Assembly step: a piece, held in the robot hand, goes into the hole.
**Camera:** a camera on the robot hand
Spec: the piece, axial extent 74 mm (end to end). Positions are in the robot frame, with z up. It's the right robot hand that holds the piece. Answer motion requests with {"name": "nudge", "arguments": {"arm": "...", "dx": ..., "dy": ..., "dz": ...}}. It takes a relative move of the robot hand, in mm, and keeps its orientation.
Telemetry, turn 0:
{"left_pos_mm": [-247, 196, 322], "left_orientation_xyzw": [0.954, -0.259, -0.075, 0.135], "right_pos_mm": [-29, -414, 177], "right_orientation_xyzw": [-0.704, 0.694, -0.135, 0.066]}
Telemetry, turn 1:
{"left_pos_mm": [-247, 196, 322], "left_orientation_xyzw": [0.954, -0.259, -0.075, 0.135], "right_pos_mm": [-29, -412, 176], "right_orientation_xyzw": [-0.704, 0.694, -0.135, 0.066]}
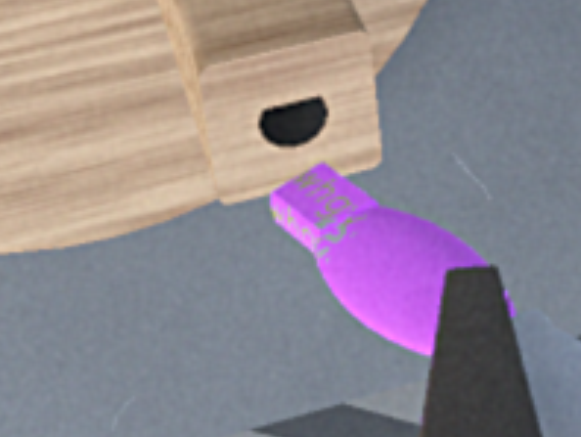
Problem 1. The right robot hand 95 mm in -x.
{"name": "nudge", "arguments": {"arm": "right", "dx": -95, "dy": 0, "dz": 0}}

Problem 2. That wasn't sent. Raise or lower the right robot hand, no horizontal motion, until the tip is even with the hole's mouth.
{"name": "nudge", "arguments": {"arm": "right", "dx": 0, "dy": 0, "dz": -12}}
